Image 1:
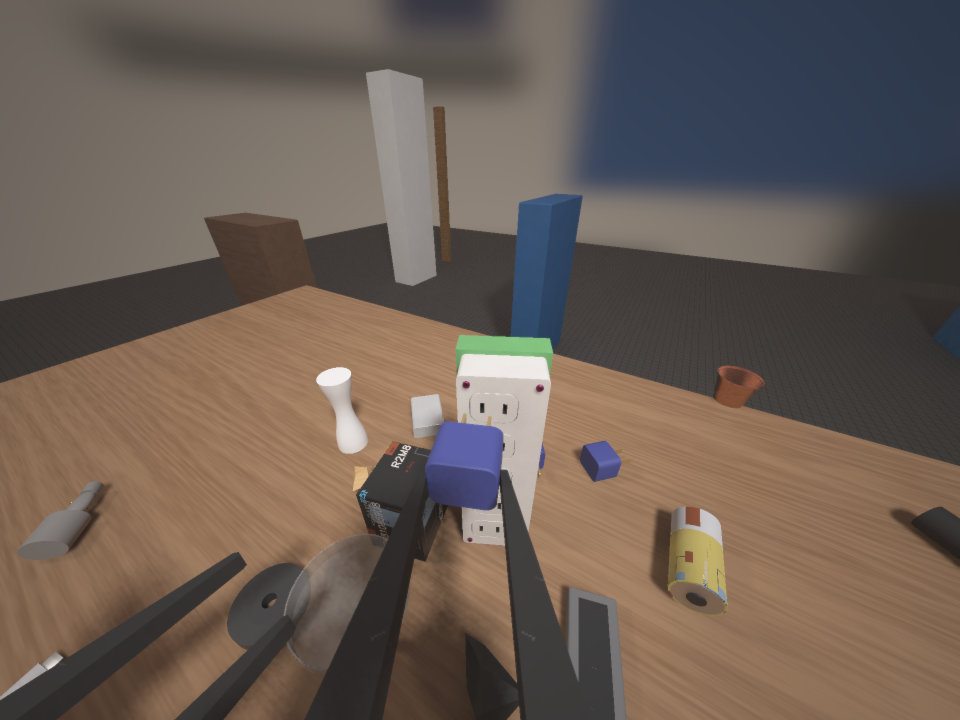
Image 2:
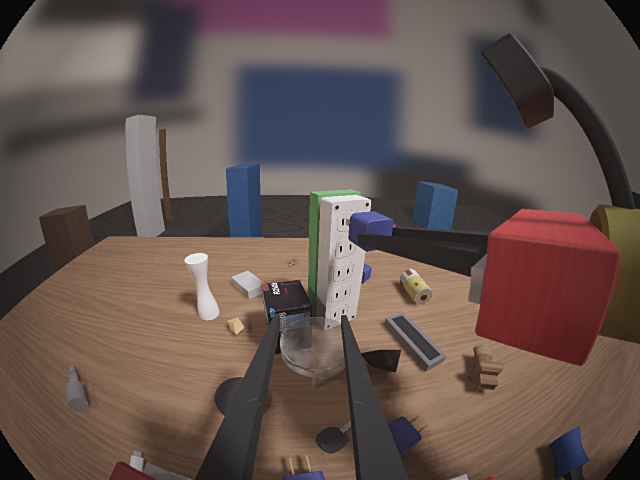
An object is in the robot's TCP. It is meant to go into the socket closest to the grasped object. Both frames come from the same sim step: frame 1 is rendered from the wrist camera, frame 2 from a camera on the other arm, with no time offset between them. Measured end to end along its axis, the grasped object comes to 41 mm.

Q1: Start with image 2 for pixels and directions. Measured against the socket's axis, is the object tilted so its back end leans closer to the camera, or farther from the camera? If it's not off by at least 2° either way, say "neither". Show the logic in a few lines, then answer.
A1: If it were straight, the object would be seen about 42° from end-on
It's seen about 38° from end-on
Its back end leans 42 - 38 = 4° closer to the camera, so its tip points farther from the camera
Answer: closer
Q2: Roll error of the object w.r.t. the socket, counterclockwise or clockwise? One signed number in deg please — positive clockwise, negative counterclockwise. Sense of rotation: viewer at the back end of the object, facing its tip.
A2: 0
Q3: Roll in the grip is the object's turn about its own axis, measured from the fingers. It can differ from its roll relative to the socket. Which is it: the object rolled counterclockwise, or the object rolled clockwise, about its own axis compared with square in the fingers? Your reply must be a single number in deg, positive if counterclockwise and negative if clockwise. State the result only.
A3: 0
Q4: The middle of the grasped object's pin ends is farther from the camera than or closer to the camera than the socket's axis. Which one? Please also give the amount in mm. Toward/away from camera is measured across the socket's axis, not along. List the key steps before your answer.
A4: Image 2: tip at x=351, y=220, socket at x=348, y=221
Image 1: tip at x=477, y=418, socket at x=493, y=408
Let g be the gap along the axis, d the offset away from image 2's camera, and s the offset downward in image 2
s ≈ -2.1 mm
In image 2 it looks 3.0 mm out along the axis: 0.66 g + 0.75 d + 0.01 s = 3.0
In image 1 it looks -7.9 mm across the axis (right is positive): 0.91 d - 0.42 s = -7.9
Solving: g = 15.5 mm, d = -9.7 mm
Answer: closer, 9.7 mm
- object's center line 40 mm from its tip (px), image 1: x=461, y=485
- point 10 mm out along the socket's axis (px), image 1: x=492, y=421
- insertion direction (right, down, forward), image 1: [0.08, -0.54, 0.84]
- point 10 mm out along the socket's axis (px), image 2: x=354, y=224
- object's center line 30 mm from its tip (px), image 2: x=371, y=230
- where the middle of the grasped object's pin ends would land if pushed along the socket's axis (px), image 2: x=342, y=216
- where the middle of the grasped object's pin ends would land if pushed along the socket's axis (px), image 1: x=479, y=399
